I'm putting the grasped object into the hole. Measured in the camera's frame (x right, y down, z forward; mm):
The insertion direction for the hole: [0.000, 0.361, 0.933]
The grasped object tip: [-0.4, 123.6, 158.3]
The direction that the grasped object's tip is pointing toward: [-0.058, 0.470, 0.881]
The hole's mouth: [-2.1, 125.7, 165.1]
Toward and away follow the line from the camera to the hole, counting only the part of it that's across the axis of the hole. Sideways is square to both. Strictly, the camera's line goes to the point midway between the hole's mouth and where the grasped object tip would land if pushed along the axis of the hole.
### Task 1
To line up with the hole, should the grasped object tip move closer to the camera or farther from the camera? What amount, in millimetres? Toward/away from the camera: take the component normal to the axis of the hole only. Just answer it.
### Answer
0 mm
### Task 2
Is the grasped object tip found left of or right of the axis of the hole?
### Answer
right
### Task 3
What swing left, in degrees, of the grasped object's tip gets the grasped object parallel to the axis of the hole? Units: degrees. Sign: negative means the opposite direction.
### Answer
-3.2
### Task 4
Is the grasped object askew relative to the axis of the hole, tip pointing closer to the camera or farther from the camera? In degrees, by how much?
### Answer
7.0° farther
